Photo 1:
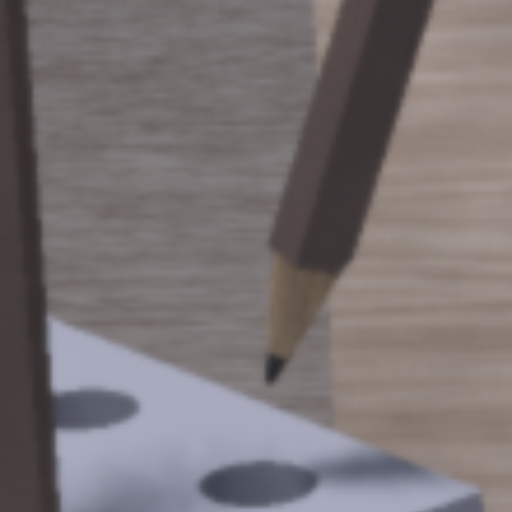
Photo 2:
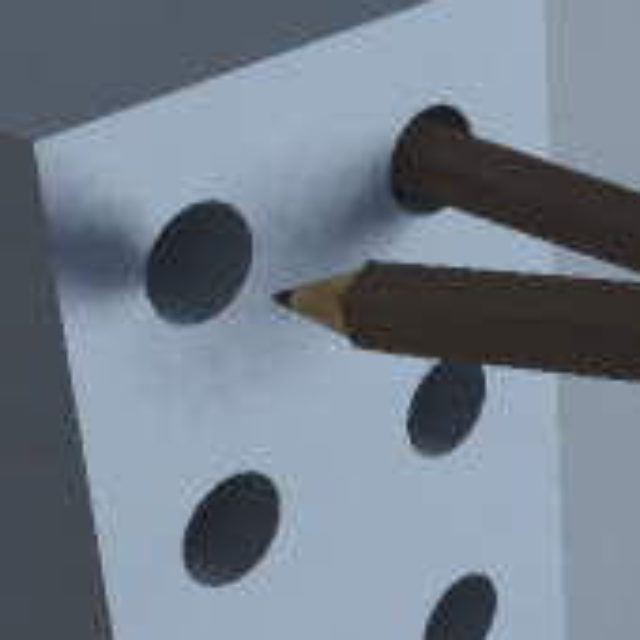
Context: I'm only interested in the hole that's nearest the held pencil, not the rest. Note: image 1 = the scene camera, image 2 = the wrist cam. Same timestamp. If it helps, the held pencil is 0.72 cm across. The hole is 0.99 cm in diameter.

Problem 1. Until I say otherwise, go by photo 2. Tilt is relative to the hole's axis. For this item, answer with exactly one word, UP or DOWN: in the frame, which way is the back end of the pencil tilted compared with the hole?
UP

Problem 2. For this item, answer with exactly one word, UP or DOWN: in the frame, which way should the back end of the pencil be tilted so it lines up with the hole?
DOWN

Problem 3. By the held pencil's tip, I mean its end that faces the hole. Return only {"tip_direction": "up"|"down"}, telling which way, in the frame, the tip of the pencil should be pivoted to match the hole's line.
{"tip_direction": "up"}

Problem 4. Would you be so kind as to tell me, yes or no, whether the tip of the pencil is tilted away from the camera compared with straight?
Yes

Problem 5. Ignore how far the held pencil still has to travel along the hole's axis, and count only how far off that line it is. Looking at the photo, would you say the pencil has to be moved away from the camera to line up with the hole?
Yes

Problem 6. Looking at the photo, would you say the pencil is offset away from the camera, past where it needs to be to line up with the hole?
No

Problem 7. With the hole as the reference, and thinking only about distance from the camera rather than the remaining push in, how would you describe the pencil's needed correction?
Further from the camera
